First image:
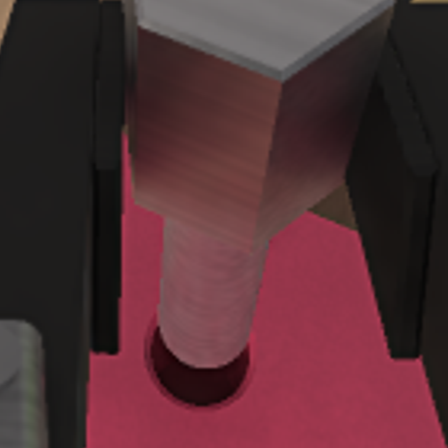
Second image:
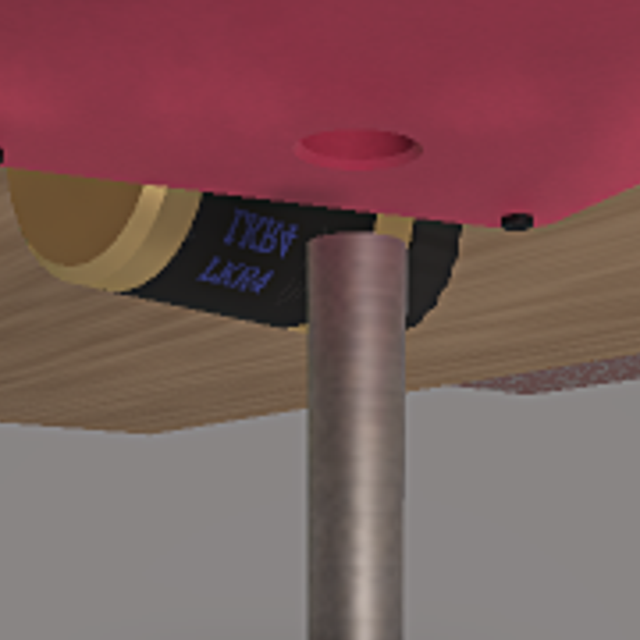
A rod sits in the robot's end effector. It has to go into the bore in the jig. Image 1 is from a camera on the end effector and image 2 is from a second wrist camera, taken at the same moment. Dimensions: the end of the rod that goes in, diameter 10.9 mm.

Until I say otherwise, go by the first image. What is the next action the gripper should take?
It's lined up and straight, so guide it straight in.
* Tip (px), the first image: x=204, y=318
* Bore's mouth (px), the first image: x=200, y=349
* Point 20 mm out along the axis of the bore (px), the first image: x=209, y=287
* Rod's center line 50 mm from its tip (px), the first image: x=233, y=110
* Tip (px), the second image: x=356, y=245
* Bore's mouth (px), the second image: x=357, y=150
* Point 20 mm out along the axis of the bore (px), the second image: x=356, y=345
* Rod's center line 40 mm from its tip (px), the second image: x=355, y=617
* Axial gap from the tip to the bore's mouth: 10 mm
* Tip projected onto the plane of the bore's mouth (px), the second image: x=357, y=151
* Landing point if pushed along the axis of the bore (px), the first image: x=200, y=347
